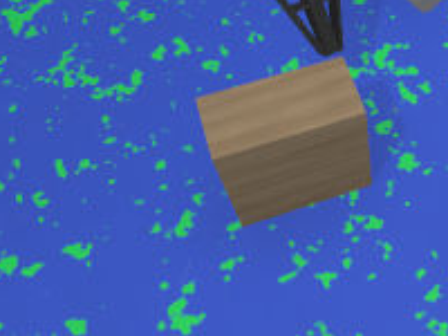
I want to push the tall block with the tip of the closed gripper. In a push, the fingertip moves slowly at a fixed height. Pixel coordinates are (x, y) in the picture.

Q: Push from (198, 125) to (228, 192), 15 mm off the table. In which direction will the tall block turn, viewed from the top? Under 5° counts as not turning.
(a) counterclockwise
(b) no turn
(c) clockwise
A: a
